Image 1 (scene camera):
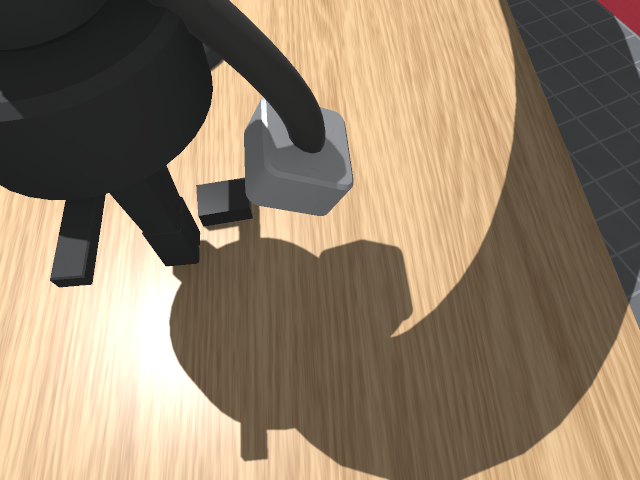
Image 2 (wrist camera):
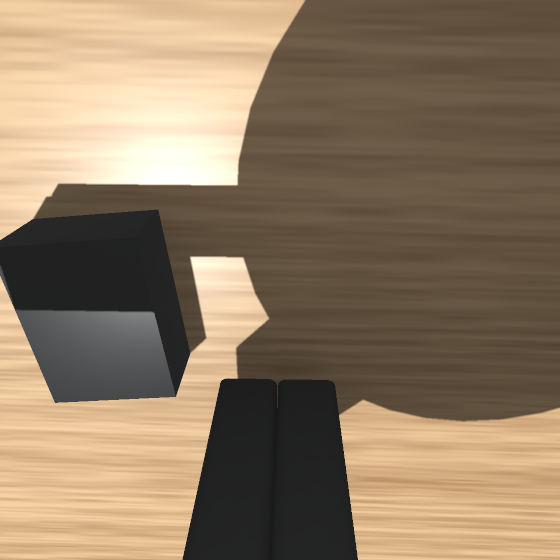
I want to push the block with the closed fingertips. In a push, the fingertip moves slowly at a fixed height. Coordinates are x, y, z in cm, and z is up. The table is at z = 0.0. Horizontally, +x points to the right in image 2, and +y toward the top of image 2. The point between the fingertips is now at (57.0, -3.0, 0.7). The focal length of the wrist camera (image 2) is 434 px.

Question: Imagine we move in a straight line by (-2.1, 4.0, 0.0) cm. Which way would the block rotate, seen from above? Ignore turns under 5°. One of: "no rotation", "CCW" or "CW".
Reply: CCW

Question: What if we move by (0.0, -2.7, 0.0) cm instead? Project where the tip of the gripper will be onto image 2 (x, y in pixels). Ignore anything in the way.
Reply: (277, 511)

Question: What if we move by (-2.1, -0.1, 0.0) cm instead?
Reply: (160, 419)

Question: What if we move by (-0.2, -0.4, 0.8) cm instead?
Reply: (265, 471)
